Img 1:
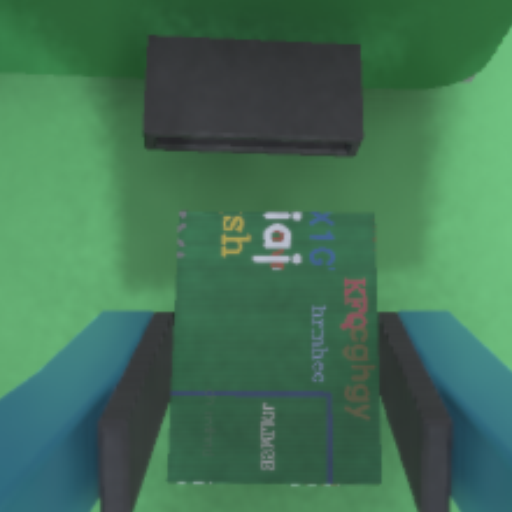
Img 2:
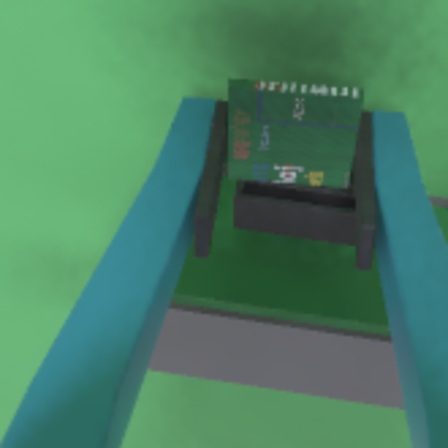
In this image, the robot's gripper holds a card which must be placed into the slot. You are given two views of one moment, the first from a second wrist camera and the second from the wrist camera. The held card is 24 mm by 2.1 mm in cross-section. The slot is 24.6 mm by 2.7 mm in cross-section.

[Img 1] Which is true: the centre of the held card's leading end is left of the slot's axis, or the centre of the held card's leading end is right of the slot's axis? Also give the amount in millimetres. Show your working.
Leading end at (277, 214), slot at (252, 145)
Gap along the axis ≈ 10.1 mm
Pushed straight in, it lands at (277, 139)
Its miss has a component of 24.2 px right
Scale that way ≈ 7.8 px/mm
Offset = 24.2 / 7.8 = 3.1 mm
=> 3.1 mm right

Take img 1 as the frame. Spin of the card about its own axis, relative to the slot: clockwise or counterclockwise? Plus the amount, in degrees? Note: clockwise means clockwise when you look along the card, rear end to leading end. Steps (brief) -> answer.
Across its leading end, its midline runs from (180, 213) to (374, 215)
Matched to the slot, that would run from (179, 210) to (373, 217)
So it's rolled about 5° counterclockwise
=> 5 degrees counterclockwise

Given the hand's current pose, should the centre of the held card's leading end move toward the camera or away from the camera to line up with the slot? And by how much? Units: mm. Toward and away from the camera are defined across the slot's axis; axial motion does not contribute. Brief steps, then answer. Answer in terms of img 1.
Img 1: leading end at (277, 214), slot at (252, 145)
Img 2: leading end at (288, 179), slot at (302, 194)
Let g be the gap along the axis, d the offset away from img 1's camera, and s the offset to the right in img 1
s ≈ 3.1 mm
In img 1 it looks 8.4 mm out along the axis: 0.92 g + 0.39 d - 0.01 s = 8.4
In img 2 it looks 2.9 mm out along the axis: 0.48 g + 0.88 d - 0.01 s = 2.9
Solving: g = 10.1 mm, d = -2.2 mm
=> 2.2 mm away
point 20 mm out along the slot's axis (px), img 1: (251, 296)
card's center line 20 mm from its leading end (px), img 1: (275, 376)
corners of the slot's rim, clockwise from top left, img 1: (156, 138), (348, 145), (345, 153), (157, 146)
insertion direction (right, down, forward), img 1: [0.00, -0.94, 0.34]
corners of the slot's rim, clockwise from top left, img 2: (245, 180), (361, 197), (359, 209), (242, 191)
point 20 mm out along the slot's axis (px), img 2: (306, 144)
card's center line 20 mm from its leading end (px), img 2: (292, 124)
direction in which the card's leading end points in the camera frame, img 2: [-0.06, 0.52, 0.85]
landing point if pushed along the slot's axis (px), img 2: (286, 203)
